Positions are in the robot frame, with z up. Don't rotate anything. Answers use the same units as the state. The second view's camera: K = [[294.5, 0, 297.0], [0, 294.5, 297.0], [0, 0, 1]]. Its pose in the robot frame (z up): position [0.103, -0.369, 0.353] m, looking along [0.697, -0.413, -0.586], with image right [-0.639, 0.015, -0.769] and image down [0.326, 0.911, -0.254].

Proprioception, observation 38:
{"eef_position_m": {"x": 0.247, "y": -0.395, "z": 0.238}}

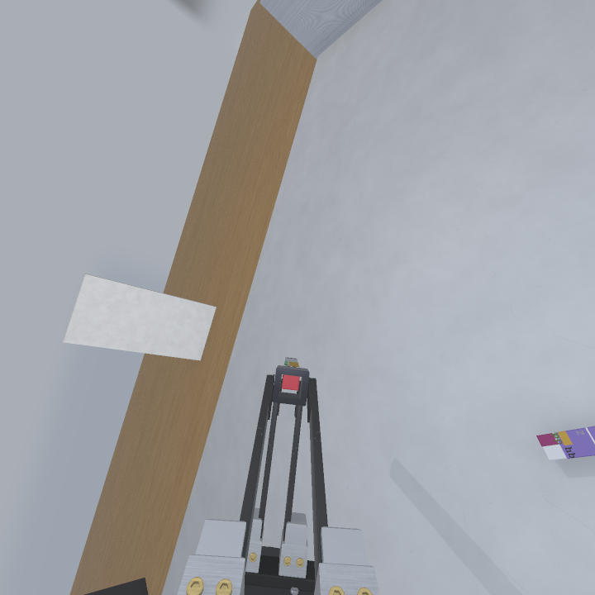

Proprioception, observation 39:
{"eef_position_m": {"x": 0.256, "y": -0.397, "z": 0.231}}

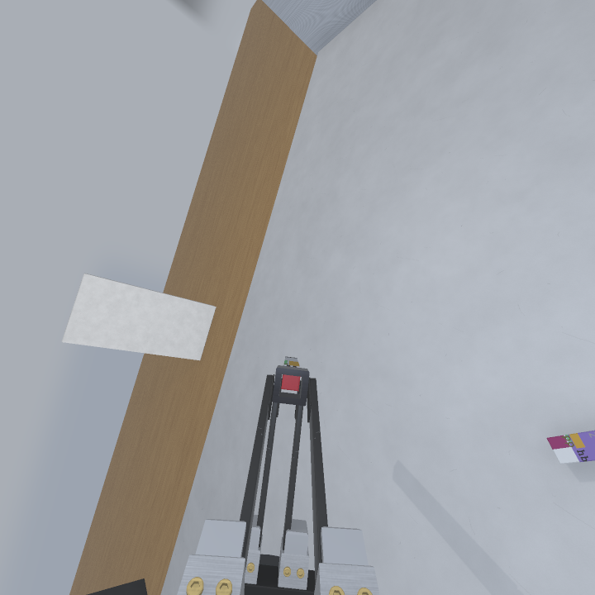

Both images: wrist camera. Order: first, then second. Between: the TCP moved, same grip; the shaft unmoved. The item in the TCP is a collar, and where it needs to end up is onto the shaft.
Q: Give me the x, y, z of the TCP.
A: {"x": 0.256, "y": -0.397, "z": 0.231}
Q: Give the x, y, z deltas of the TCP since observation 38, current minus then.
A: {"x": 0.009, "y": -0.002, "z": -0.007}
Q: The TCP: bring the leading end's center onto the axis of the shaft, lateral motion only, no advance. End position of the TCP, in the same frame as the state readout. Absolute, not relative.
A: {"x": 0.256, "y": -0.398, "z": 0.231}
